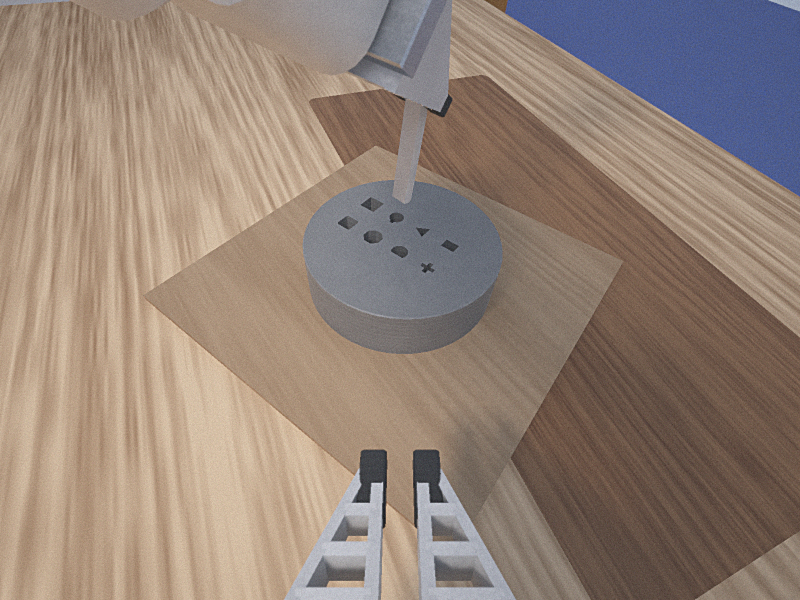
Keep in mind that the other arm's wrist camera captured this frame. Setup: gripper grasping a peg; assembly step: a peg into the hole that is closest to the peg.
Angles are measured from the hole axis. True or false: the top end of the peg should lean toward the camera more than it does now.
False

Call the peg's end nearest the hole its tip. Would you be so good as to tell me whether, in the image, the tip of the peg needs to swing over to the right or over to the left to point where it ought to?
It needs to swing 4.4° over to the right.

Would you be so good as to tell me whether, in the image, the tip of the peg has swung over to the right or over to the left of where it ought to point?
It has swung 4.4° over to the left.

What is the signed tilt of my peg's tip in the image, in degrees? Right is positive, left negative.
-4.4°
